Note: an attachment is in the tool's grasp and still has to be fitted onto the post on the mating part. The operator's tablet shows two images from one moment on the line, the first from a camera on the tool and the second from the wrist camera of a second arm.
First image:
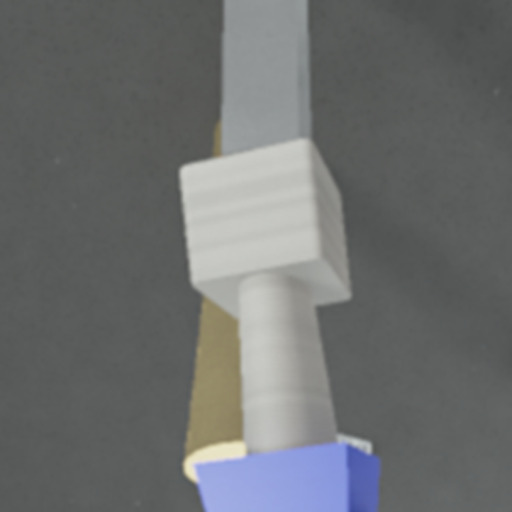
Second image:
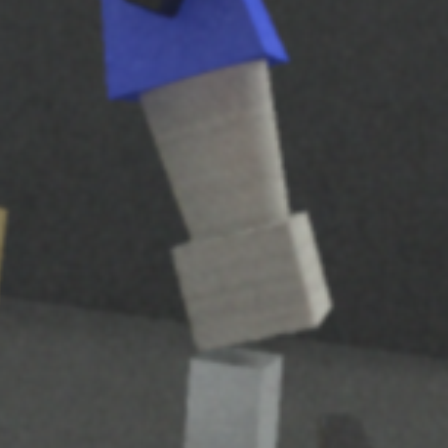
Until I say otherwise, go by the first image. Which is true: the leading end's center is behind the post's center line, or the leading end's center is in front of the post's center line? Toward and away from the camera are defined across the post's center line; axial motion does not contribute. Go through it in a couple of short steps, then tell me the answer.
The first image: leading end at (264, 182), post at (269, 177)
The second image: leading end at (266, 328), post at (237, 357)
Let g be the gap along the axis, d the offset away from the first image's camera, and s the offset to the right in the first image
s ≈ -0.8 mm
In the first image it looks 0.9 mm out along the axis: 0.72 g + 0.7 d = 0.9
In the second image it looks 5.1 mm across the axis (right is positive): -0.87 d - 0.49 s = 5.1
Solving: g = 6.5 mm, d = -5.4 mm
Answer: In front
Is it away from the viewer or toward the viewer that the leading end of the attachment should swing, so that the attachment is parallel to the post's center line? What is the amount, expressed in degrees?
18 deg away
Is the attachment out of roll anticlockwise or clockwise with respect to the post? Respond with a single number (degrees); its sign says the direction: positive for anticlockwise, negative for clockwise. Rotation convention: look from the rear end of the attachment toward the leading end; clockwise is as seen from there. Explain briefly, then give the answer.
Across its leading end, its midline runs from (203, 196) to (327, 169)
Matched to the post, that would run from (201, 193) to (328, 172)
So it's rolled about 6° anticlockwise
Answer: 6
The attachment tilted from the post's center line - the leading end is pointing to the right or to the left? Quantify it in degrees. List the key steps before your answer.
Leading end at (264, 182)
50 mm back along its center line: (294, 464)
If it were straight, that would be at (266, 440)
The difference has a component of 30.1 px to the right
At about 6.06 px/mm, that's 30.1 / 6.06 = 5.0 mm
Its rear end leans asin(5.0 / 50) = 6° that way, so its leading end points to the left
Answer: 6 deg left
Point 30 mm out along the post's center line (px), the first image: (270, 315)
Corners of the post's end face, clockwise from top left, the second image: (190, 358), (214, 345), (282, 355), (262, 370)
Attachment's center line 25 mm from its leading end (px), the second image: (233, 201)
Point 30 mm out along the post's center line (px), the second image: (247, 203)
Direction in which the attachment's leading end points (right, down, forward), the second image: [0.25, 0.97, -0.03]
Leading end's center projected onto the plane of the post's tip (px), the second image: (263, 361)
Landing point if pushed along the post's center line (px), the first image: (264, 154)
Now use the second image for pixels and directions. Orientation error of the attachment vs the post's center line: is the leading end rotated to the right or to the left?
Right
